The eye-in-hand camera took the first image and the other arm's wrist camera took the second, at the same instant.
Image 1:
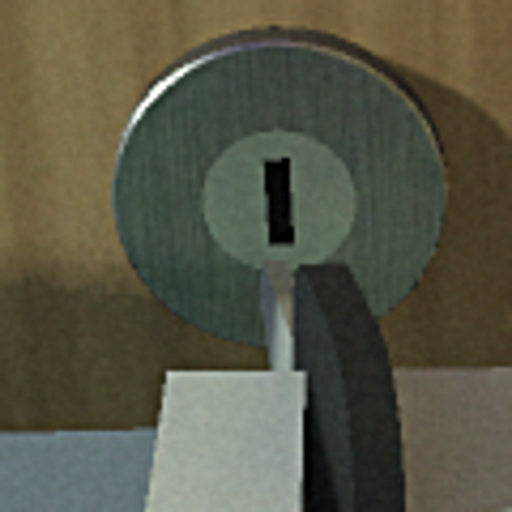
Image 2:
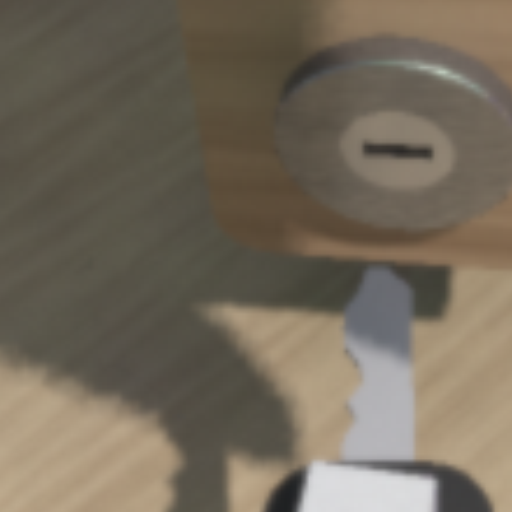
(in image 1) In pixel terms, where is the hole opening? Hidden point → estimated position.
(279, 202)
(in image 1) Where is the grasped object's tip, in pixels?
(271, 295)
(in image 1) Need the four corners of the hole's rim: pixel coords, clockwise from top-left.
(263, 159), (289, 158), (294, 244), (269, 245)
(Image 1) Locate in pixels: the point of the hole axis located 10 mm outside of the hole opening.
(275, 249)
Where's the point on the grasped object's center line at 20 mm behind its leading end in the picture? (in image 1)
(305, 386)
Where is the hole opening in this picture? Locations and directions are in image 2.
(397, 150)
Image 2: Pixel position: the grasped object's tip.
(377, 271)
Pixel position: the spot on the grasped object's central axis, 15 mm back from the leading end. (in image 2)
(377, 385)
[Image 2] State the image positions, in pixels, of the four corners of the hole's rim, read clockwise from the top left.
(362, 142), (431, 146), (432, 159), (363, 154)
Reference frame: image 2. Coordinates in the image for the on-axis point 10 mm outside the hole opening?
(386, 212)
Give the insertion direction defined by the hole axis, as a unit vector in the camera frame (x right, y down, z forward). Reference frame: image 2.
[0.18, -0.81, 0.56]
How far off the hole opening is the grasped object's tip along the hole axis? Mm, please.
19 mm
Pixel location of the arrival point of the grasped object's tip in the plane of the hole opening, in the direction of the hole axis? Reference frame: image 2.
(398, 151)
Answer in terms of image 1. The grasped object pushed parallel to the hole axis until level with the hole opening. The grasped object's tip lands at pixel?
(278, 200)
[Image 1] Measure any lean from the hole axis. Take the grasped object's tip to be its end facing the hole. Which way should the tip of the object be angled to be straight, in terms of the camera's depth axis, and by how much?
Toward the camera, 9°
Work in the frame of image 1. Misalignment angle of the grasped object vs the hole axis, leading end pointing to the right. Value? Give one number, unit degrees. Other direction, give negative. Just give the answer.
-8
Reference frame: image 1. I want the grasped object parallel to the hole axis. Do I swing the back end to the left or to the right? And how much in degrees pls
left, 8°
